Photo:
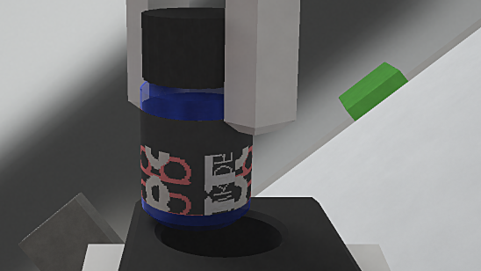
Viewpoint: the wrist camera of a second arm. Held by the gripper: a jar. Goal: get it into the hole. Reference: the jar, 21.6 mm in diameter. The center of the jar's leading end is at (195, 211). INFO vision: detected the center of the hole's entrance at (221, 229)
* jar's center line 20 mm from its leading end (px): (196, 115)
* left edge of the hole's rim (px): (160, 228)
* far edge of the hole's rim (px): (220, 208)
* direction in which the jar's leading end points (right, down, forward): [0.00, 0.96, 0.27]
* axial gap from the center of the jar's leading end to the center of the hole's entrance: 1.2 mm
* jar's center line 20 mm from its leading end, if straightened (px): (196, 113)
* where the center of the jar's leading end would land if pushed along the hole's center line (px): (195, 217)

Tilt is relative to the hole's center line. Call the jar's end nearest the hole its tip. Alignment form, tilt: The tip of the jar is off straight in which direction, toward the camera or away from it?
The tip is off straight by 4° away from the camera.

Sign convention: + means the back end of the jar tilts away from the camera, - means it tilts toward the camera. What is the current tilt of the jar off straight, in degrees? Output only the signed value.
-4

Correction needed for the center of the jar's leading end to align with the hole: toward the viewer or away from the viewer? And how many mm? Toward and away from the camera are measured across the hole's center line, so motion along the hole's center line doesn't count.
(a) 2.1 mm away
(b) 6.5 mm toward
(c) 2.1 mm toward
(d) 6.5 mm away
b

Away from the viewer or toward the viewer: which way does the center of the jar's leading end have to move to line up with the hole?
toward

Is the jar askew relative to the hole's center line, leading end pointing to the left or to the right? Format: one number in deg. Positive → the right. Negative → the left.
0

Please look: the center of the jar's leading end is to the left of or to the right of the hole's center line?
left

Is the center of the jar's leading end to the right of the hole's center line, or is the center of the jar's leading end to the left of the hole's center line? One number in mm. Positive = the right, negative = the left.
-4.9
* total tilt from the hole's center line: 4°
